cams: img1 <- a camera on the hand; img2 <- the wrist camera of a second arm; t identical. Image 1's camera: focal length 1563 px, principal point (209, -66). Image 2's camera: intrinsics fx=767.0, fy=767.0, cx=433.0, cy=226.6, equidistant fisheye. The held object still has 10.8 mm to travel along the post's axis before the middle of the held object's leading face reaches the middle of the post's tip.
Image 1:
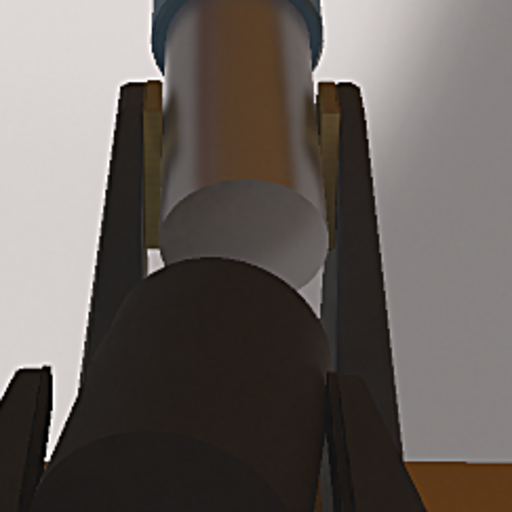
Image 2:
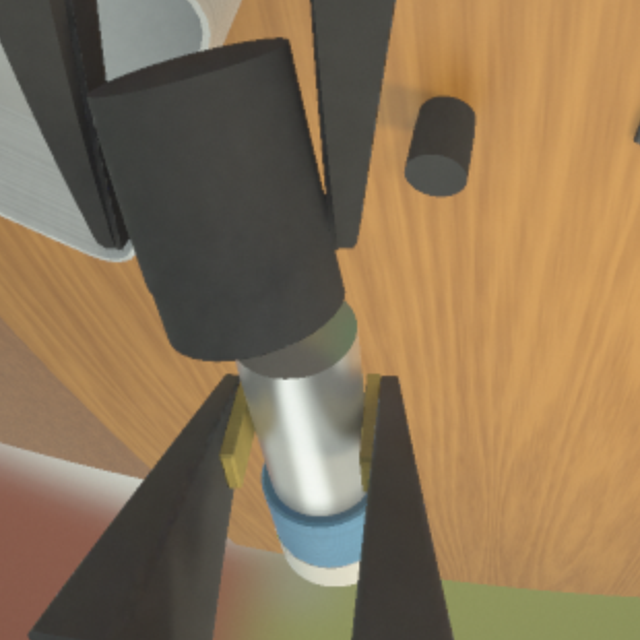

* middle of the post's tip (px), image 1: (243, 244)
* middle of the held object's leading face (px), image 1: (219, 358)
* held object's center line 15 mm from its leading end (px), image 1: (197, 434)
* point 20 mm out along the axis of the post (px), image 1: (248, 377)
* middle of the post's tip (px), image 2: (293, 329)
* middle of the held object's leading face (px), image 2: (256, 312)
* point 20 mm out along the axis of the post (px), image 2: (274, 226)
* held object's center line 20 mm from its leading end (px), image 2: (215, 174)
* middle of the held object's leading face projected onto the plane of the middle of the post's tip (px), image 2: (268, 364)
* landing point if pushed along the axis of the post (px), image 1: (218, 288)

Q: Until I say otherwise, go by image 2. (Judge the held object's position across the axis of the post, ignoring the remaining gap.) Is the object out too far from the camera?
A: No

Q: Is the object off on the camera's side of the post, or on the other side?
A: the camera's side

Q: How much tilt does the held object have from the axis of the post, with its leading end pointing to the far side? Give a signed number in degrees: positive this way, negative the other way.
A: -18

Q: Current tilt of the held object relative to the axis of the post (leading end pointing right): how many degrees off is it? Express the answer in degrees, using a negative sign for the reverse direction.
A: +4

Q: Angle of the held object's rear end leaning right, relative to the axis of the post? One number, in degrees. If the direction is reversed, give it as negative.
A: -4

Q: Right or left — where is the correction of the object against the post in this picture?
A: Right

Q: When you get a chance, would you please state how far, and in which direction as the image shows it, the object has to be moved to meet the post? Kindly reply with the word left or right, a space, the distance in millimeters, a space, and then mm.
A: right 5 mm
